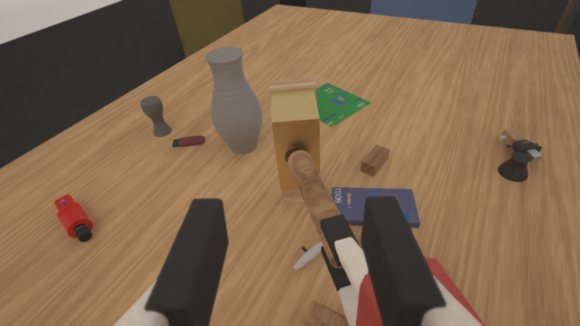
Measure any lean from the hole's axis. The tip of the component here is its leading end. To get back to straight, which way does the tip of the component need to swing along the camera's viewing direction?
Toward the camera
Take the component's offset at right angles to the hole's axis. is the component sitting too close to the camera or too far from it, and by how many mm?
too close to the camera, 2.9 mm
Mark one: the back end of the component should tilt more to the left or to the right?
left
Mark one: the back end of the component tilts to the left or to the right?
right
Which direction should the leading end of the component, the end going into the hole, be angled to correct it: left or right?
right
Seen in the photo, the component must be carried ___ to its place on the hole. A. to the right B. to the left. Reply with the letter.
B
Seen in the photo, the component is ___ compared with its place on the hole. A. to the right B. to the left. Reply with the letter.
A
